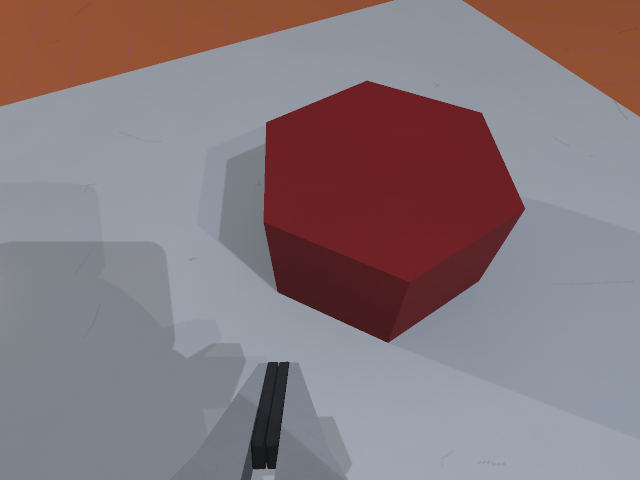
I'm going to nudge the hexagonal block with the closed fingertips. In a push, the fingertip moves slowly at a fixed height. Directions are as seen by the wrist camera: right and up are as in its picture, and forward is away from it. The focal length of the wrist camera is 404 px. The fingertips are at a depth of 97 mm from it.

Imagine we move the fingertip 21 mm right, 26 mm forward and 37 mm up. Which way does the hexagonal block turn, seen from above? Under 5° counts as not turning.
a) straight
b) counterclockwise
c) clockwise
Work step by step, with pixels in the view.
The push goes from [279, 371] to [356, 223].
In the view, it goes mostly up.
The center of mass is at [376, 204]. Projected to the push's height, it's at [381, 175].
The push's line passes through the center of mass.
Pushing up, through the center of mass, slides it with almost no turn.
Answer: a

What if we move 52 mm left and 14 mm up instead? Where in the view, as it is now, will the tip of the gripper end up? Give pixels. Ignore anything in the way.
[64, 312]
